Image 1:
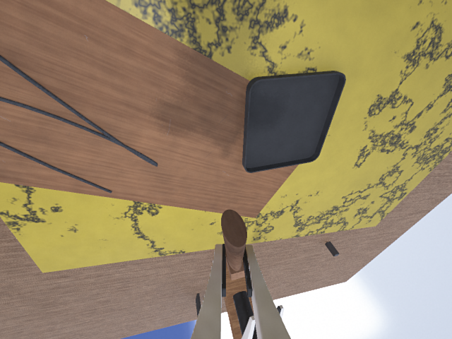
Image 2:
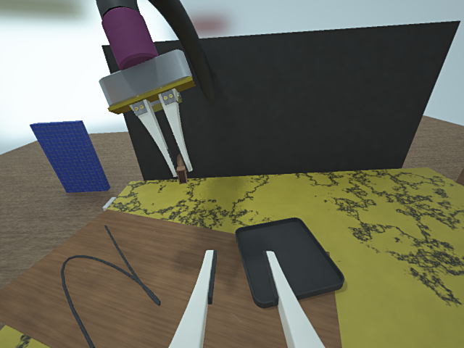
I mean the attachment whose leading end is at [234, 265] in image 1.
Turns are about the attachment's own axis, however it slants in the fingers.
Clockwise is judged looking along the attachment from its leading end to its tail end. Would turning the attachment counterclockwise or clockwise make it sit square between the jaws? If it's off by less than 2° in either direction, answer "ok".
Counterclockwise
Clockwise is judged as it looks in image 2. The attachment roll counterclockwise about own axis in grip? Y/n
No
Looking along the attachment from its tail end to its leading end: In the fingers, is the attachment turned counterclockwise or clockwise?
Counterclockwise
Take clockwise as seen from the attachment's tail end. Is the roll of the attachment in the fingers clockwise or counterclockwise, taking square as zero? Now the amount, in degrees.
Counterclockwise, 15°
